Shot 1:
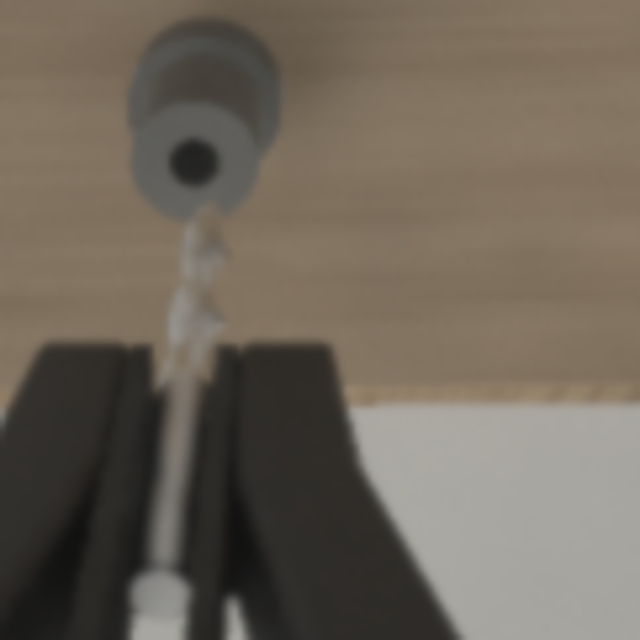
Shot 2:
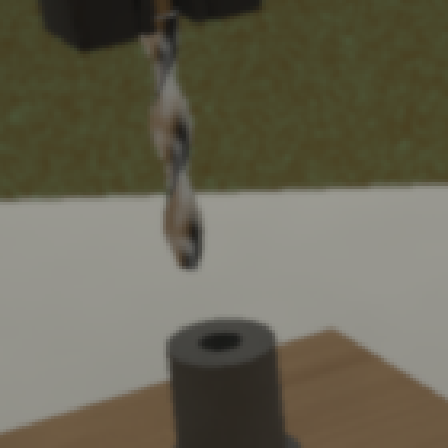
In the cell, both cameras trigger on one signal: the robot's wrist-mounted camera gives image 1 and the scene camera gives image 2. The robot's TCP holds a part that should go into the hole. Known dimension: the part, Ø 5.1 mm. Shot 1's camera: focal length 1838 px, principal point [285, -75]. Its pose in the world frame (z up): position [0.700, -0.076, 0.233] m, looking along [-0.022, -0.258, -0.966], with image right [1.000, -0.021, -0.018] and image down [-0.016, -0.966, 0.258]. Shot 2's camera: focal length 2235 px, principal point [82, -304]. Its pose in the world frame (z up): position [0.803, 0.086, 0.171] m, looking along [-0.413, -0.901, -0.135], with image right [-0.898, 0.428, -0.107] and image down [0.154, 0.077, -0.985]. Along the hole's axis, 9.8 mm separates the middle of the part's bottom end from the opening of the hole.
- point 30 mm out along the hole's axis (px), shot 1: [172, 291]
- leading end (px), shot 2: [187, 264]
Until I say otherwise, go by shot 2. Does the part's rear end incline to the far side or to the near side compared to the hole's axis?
far side
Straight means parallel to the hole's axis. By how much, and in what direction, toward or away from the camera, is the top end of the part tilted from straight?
3° away from the camera
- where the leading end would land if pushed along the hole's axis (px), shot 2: [195, 339]
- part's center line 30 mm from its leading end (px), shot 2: [159, 28]
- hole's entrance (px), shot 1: [194, 163]
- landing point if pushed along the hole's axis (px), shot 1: [215, 185]
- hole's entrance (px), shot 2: [220, 341]
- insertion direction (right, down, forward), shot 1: [0.02, -0.26, 0.97]
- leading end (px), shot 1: [210, 224]
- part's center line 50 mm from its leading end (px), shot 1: [169, 530]
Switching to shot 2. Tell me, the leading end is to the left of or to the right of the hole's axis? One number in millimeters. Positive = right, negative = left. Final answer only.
-3.1
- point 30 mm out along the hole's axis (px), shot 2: [196, 109]
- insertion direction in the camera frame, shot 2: [0.11, 0.99, 0.13]
